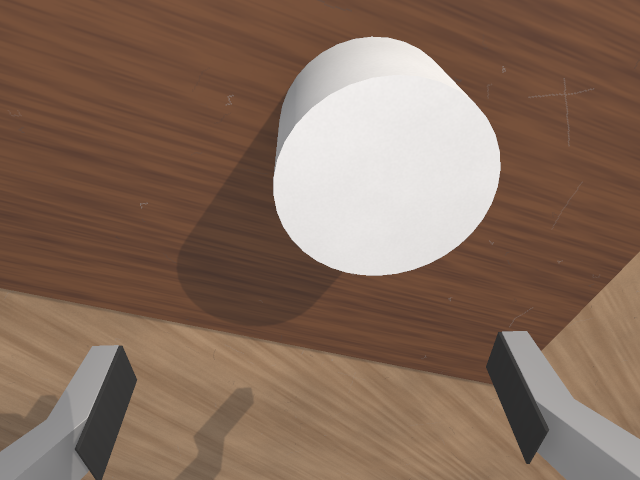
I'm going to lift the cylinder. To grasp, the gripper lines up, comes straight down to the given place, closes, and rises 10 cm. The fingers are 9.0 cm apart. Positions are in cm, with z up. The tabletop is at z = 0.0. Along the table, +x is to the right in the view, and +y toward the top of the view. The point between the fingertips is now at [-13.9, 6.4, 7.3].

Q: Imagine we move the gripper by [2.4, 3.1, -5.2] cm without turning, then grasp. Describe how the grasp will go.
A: It's held firmly, and lifts cleanly.
